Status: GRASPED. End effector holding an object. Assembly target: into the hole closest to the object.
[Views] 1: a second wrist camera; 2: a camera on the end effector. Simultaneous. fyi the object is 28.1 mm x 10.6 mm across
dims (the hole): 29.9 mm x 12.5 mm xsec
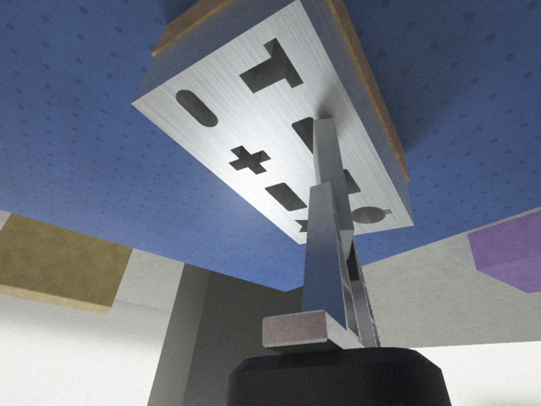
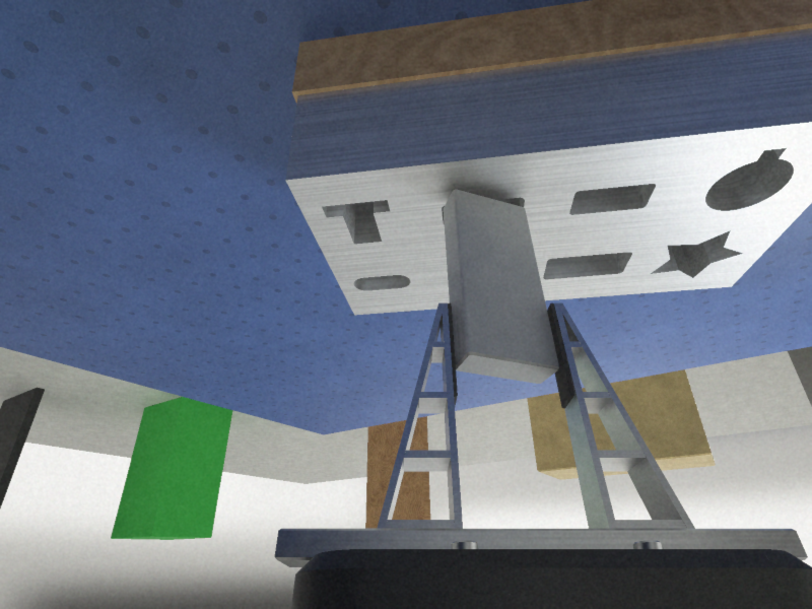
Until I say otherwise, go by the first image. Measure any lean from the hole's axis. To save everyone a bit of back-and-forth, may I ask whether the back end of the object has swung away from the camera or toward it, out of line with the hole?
Toward
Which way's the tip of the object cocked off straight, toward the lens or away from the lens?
Away
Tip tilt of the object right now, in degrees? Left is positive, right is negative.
+6°
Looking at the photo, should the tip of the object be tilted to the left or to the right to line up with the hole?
To the right.
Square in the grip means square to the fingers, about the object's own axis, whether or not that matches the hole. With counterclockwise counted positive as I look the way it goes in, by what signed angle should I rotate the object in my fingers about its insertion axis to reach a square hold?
18°
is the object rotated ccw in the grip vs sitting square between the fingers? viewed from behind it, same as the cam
no
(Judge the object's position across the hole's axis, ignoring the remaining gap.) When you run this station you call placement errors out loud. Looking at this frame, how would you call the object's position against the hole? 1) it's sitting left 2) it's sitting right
2
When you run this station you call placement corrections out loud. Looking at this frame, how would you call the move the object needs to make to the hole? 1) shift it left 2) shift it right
1
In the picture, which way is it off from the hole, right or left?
right
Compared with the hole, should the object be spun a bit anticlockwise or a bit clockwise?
anticlockwise
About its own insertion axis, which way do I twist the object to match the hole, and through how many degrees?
Counterclockwise, through 26 degrees.
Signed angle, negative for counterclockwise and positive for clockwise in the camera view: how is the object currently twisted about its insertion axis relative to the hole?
26°
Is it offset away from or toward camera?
Toward
